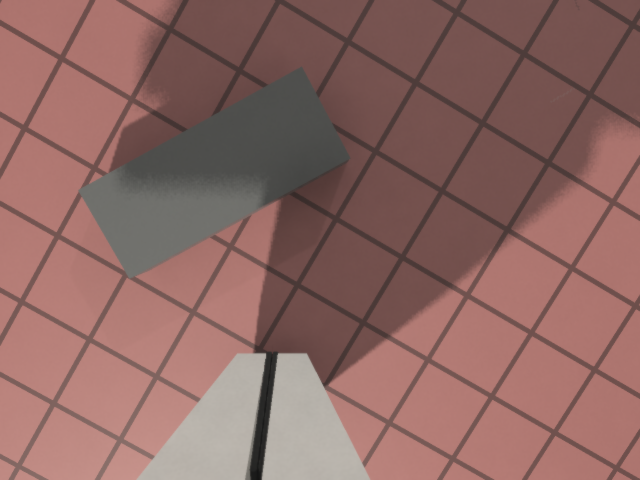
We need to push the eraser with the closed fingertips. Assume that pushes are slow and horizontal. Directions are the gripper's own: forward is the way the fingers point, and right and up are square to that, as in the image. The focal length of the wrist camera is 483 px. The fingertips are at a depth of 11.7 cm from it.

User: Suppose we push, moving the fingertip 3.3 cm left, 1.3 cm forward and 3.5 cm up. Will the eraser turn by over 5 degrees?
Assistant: Yes

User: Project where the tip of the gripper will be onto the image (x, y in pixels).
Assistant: [133, 225]
